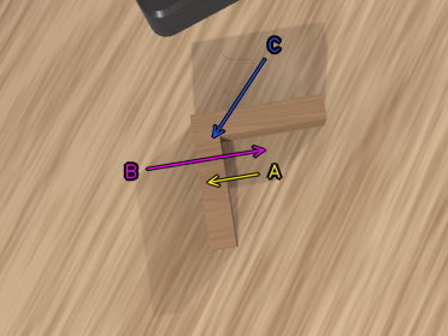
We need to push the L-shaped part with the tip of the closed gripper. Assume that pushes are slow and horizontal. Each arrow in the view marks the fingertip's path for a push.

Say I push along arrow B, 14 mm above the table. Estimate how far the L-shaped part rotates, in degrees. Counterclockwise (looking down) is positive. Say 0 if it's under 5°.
0
